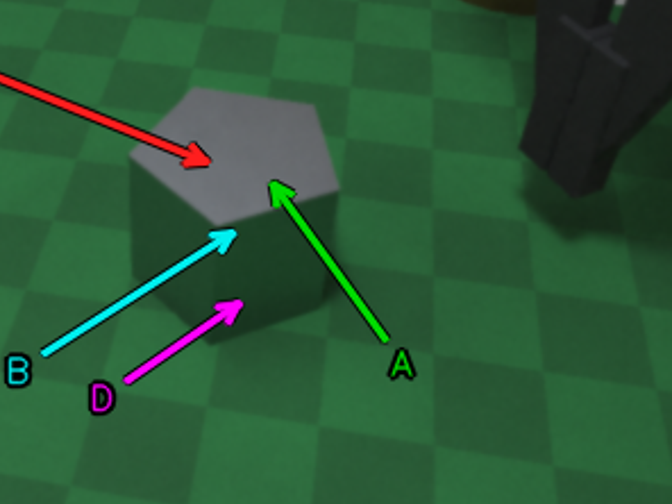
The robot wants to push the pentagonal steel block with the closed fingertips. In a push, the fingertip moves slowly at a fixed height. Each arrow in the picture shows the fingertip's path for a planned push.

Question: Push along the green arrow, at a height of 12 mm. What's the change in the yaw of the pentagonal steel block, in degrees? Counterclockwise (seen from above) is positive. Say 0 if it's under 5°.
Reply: 64
